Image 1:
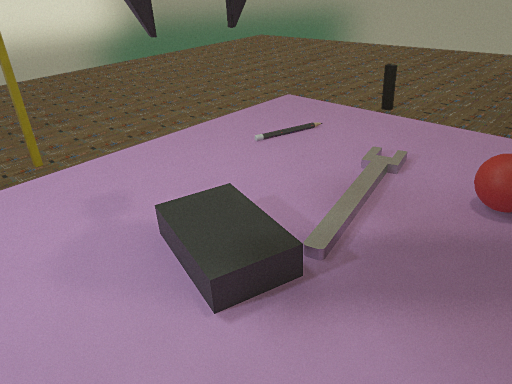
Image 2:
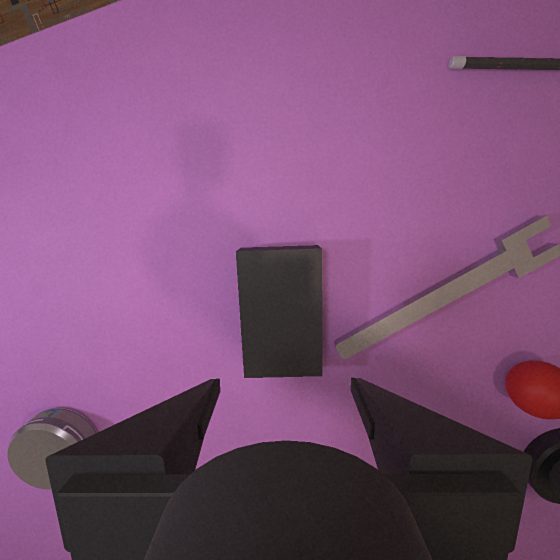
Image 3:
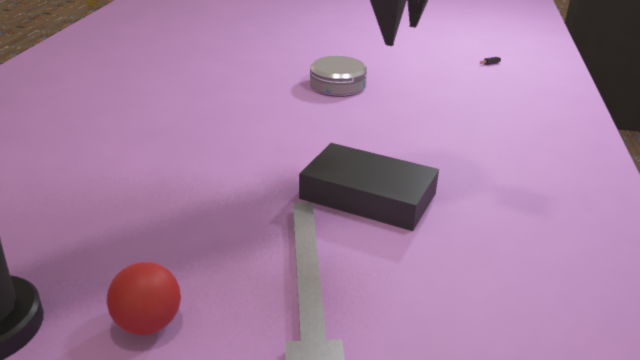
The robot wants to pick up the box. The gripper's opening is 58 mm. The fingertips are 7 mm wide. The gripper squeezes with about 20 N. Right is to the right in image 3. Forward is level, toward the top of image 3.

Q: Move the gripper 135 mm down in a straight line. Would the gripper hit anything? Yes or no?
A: No
